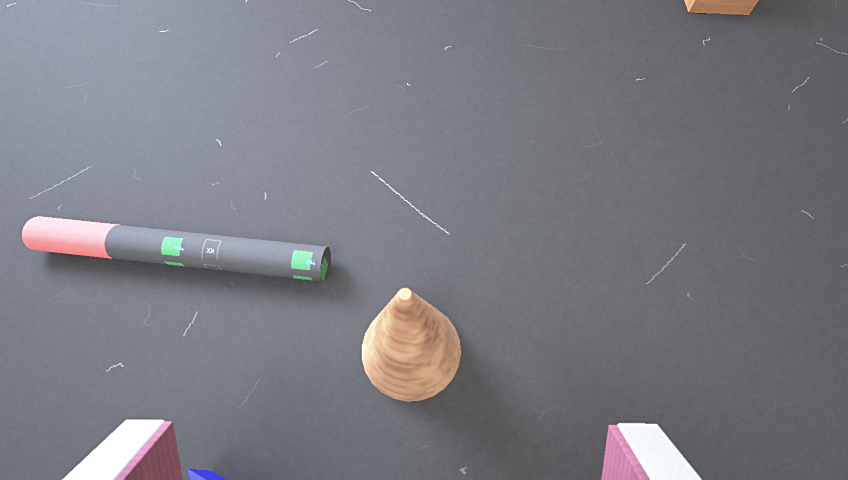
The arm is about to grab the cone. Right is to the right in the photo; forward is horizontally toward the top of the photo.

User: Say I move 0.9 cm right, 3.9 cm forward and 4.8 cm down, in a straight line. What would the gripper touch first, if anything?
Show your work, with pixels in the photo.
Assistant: Path of the gripper's tip: (390, 459) to (427, 352)
Height above the table: 6.8 cm to 2.1 cm
Nothing is in the way.
Answer: Nothing
